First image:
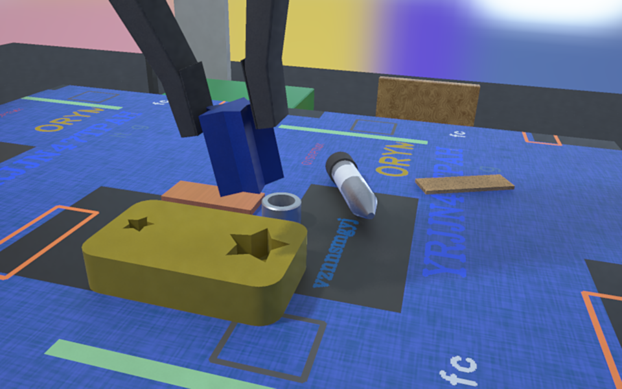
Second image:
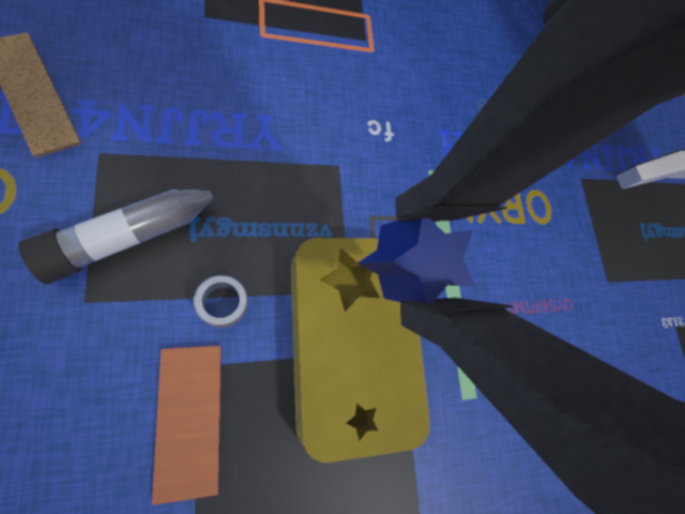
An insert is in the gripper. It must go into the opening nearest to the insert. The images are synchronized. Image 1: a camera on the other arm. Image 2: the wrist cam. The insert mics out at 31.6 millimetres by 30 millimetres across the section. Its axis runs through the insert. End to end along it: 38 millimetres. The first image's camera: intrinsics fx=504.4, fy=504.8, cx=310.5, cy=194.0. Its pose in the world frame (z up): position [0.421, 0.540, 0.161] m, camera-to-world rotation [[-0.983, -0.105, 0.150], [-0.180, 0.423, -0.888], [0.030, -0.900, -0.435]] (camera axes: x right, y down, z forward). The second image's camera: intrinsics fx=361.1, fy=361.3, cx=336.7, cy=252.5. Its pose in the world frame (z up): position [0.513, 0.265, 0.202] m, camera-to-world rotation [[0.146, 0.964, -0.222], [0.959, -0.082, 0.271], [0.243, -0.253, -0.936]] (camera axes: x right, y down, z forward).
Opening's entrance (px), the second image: (352, 279)
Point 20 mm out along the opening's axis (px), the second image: (364, 271)

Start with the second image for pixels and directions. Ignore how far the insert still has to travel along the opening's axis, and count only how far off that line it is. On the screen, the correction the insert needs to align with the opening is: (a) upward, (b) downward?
(b) downward

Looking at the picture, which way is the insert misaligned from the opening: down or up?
Up

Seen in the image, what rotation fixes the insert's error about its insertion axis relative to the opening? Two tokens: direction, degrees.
clockwise 2

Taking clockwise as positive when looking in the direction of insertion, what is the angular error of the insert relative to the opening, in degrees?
-2°
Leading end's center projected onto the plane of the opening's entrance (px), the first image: (251, 251)
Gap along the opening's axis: 37.5 mm
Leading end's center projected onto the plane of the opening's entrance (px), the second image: (365, 277)
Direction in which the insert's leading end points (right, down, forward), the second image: [-0.25, 0.04, 0.97]
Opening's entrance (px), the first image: (255, 244)
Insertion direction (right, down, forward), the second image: [-0.24, 0.25, 0.94]
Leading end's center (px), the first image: (250, 184)
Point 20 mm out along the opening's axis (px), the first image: (255, 210)

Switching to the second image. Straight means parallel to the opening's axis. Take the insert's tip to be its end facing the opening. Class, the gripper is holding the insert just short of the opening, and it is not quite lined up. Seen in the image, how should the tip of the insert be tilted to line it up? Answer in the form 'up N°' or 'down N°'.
down 12°

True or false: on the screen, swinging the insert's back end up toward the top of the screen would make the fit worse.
False
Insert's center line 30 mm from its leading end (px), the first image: (235, 123)
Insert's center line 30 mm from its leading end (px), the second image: (427, 260)
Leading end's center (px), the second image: (393, 261)

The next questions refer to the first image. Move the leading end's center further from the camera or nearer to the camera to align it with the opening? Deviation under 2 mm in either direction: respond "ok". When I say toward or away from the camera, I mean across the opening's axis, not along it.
Further

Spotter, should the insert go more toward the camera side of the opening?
No

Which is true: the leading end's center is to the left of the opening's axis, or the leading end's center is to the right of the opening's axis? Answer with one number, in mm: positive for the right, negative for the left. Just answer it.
-2.2
